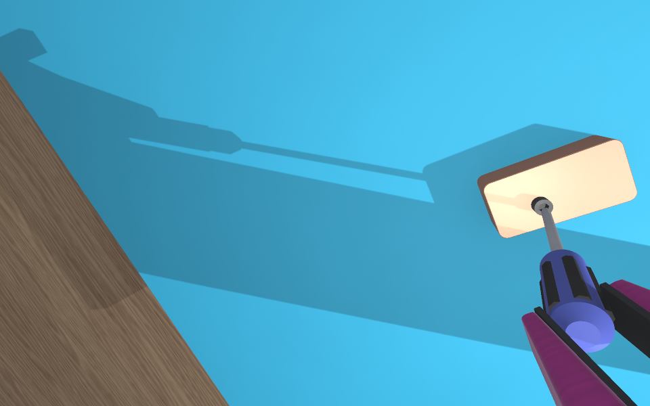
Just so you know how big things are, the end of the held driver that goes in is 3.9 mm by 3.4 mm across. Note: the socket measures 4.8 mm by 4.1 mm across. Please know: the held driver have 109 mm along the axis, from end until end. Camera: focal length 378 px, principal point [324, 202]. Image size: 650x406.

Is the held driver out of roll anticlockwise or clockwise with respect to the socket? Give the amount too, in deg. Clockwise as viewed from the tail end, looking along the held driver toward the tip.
Hard to tell from this view: probably between 5° clockwise and 24° anticlockwise. I'd look again from closer, or from another side.
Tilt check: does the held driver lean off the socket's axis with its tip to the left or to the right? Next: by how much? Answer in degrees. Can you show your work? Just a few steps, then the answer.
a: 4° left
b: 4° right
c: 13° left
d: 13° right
Tip at [545, 211]
50 mm back along its center line: [556, 246]
If it were straight, that would be at [592, 253]
The difference has a component of 35.9 px to the left
At about 3.2 px/mm, that's 35.9 / 3.2 = 11.2 mm
Its tail end leans asin(11.2 / 50) = 13° that way, so its tip points to the right
Answer: d
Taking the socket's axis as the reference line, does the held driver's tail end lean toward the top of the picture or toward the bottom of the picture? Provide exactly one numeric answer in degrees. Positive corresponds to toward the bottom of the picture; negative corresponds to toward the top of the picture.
-1
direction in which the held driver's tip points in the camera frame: [0.43, -0.23, 0.87]
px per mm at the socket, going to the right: 2.3
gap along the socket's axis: 2.0 mm
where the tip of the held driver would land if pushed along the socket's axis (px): [544, 210]
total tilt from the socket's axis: 13°
